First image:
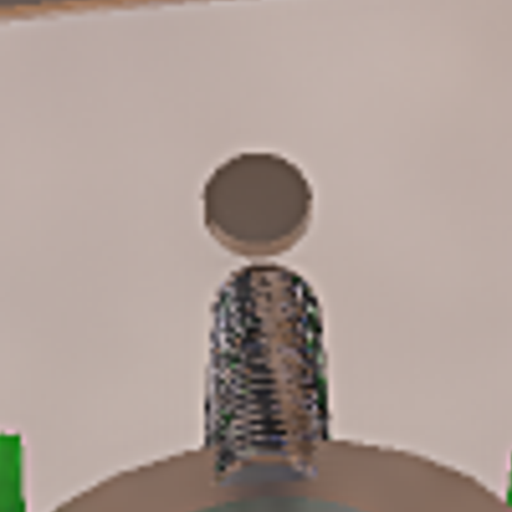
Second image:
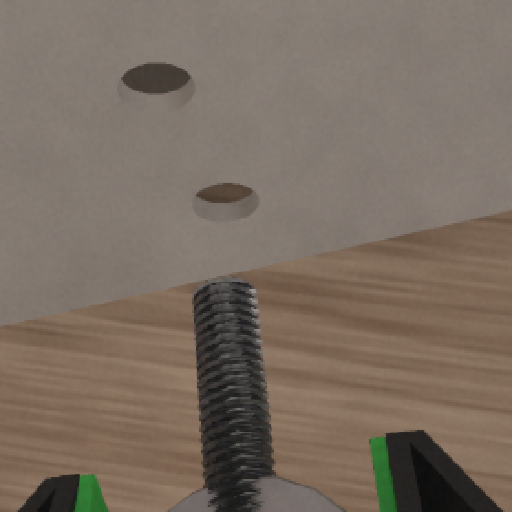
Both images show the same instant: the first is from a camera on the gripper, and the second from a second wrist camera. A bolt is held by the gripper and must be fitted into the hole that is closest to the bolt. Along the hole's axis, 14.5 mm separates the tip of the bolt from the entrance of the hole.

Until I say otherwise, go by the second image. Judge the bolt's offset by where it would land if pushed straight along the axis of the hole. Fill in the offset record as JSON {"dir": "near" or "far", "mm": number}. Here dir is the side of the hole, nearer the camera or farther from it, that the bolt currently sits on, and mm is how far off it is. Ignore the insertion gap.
{"dir": "near", "mm": 2}
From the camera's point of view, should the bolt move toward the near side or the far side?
Toward the far side.
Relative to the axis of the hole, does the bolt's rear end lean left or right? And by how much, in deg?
right, 0.7 degrees
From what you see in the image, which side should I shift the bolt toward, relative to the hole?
The right
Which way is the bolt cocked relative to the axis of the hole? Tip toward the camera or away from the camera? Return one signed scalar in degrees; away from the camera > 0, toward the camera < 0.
0.1
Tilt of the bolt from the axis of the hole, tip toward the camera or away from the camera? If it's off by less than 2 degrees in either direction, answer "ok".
ok
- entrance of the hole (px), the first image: x=257, y=205
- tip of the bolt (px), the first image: x=266, y=312
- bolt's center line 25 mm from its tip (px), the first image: x=267, y=494
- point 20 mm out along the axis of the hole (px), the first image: x=260, y=313
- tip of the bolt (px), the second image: x=224, y=292
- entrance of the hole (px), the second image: x=225, y=203
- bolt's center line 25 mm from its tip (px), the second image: x=241, y=503
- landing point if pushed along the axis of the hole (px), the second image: x=217, y=193
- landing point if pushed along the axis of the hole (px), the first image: x=263, y=234
